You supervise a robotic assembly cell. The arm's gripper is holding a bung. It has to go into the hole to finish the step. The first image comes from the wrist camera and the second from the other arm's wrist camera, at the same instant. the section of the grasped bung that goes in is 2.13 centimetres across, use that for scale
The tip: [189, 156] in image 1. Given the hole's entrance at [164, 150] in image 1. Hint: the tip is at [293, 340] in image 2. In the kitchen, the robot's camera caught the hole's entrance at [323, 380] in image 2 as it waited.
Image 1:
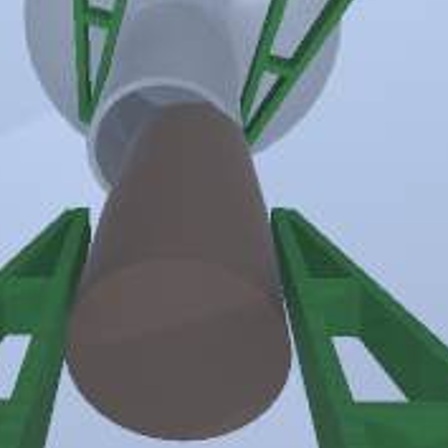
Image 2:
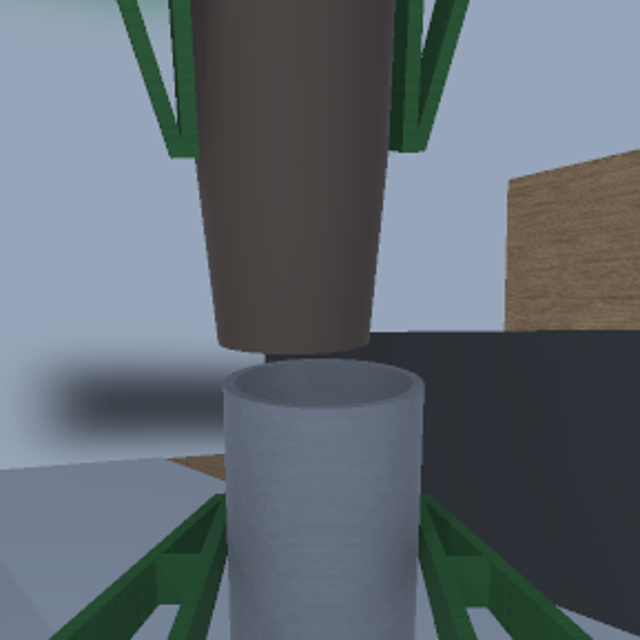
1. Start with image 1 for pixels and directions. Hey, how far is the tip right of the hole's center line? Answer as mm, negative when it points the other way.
3.9
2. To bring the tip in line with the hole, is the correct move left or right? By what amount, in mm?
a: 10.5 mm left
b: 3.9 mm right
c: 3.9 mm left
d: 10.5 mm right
c
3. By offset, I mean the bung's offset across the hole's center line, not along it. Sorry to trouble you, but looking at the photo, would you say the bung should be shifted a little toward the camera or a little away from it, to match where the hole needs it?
away
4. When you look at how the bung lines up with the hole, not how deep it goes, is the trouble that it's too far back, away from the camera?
No
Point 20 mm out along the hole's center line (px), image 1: [155, 217]
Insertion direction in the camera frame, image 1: [0.06, -0.34, 0.94]
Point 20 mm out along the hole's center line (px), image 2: [323, 212]
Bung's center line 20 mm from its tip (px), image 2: [291, 162]
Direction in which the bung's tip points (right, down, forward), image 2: [0.01, 0.98, 0.19]
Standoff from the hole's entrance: 5.4 mm
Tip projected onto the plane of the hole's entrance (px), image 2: [294, 385]
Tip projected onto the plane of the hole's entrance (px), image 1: [190, 140]
